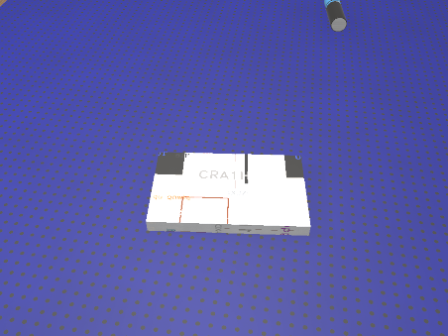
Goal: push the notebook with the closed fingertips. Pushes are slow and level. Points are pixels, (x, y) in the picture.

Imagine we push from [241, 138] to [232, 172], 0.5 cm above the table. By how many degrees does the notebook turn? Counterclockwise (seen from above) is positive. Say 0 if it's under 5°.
0

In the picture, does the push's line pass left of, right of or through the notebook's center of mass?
Through it

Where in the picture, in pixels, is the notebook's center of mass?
[228, 190]
